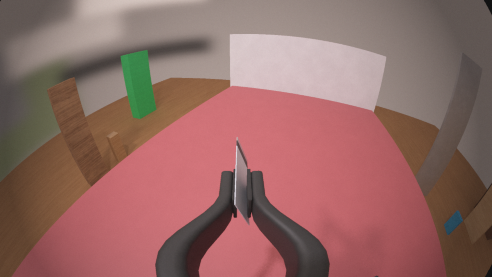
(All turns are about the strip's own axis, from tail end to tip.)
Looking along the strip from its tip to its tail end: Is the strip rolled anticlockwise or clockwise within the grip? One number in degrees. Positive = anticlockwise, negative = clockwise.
-19
